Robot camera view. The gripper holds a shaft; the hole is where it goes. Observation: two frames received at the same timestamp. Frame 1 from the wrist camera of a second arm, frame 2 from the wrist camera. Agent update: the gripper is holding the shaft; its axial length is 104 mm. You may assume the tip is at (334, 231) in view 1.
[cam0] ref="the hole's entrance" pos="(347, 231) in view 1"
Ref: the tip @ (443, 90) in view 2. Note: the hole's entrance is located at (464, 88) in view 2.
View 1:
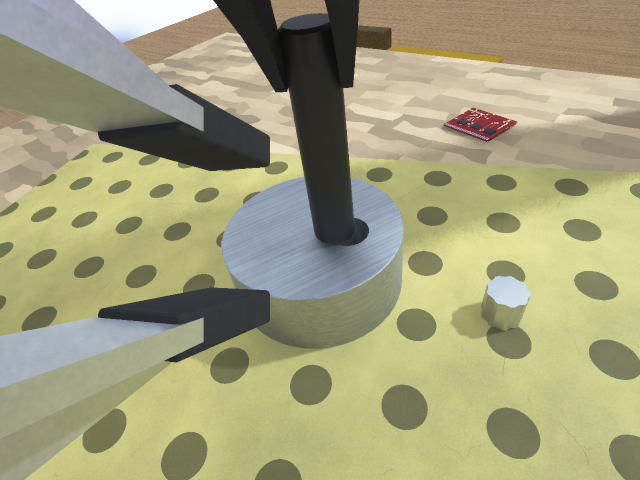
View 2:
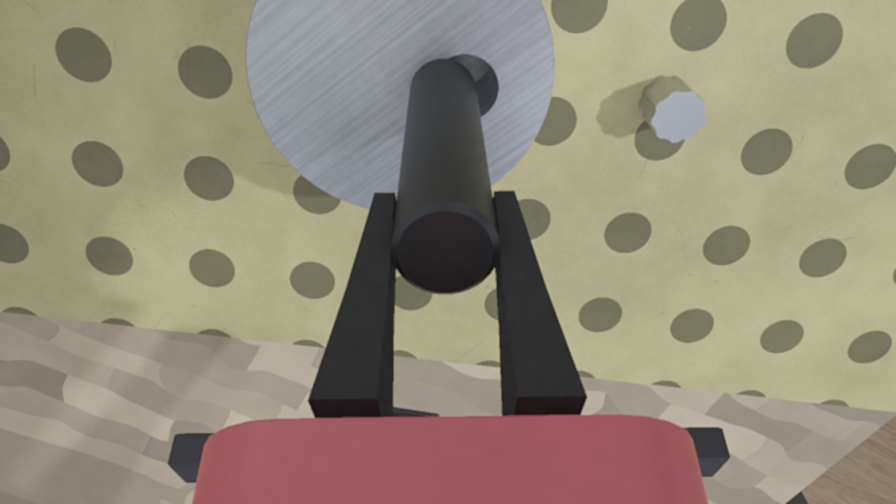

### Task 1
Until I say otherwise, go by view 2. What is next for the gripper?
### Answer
Shift the shaft 7.1 mm right. Then push it straight in.
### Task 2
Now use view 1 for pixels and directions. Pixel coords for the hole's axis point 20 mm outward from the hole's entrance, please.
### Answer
(344, 202)
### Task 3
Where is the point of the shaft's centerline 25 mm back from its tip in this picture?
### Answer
(329, 194)
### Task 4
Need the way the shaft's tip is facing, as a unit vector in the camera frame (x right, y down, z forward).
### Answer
[0.12, 0.72, 0.68]
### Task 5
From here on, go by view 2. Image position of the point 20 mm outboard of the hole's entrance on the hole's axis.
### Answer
(466, 109)
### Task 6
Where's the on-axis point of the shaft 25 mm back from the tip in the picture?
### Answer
(443, 116)
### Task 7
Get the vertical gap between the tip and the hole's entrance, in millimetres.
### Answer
0.2
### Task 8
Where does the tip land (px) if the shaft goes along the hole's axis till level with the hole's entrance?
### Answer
(443, 90)
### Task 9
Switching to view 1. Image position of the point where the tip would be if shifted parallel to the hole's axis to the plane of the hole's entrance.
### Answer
(334, 231)
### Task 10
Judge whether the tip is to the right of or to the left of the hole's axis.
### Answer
left
